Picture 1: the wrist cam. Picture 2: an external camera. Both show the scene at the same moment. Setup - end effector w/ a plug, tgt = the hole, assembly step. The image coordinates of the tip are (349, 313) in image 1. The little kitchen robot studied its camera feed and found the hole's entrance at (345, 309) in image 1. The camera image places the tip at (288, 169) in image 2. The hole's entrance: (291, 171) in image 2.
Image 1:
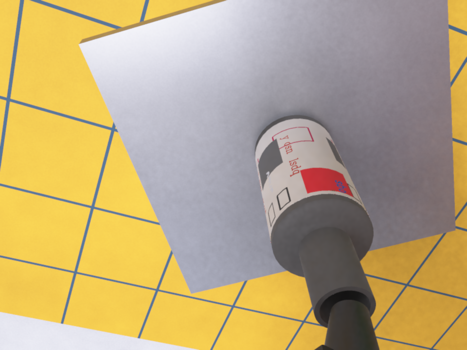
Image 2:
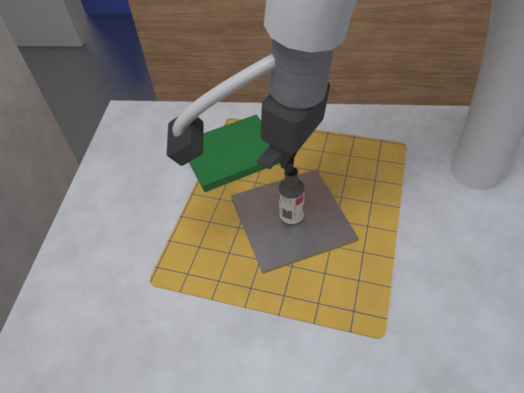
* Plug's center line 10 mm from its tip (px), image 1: (351, 342)
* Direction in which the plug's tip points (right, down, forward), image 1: [0.16, -0.51, 0.85]
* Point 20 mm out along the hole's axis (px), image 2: (291, 161)
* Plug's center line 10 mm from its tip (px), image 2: (288, 165)
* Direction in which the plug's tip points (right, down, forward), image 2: [0.06, 0.45, 0.89]
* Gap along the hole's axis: 5.4 mm
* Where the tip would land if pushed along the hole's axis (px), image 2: (288, 172)
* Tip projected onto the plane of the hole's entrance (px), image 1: (344, 299)
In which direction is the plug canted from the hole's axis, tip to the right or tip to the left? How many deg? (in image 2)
0°
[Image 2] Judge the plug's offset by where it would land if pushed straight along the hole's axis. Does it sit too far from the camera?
No.
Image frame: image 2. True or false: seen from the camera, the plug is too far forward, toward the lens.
True
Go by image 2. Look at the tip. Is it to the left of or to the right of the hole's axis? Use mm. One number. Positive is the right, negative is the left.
-3.9
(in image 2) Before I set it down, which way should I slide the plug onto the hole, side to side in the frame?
Right
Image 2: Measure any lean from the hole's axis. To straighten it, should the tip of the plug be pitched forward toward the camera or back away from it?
The tip should be pitched forward toward the camera.
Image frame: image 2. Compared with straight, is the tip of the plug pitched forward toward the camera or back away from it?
The tip is pitched back away from the camera.
